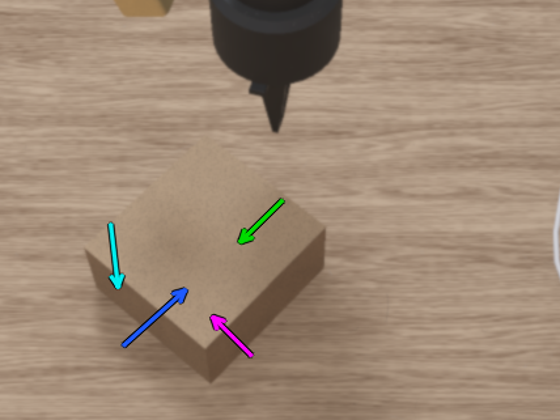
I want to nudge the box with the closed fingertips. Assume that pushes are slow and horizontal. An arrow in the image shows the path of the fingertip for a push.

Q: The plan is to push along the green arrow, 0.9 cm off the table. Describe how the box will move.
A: It slides along with almost no turn.
